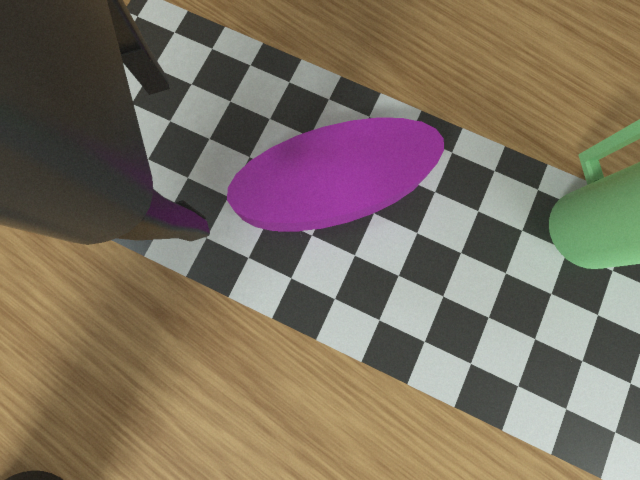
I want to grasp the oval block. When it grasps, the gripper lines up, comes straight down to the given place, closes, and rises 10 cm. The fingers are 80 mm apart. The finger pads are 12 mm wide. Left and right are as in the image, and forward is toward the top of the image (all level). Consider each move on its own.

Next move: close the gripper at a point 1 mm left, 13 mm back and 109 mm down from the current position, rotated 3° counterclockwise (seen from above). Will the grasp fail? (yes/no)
yes

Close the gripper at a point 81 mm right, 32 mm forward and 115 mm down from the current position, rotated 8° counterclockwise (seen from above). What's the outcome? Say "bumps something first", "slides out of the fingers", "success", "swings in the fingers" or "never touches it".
bumps something first

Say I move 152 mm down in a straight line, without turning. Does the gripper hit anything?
Yes
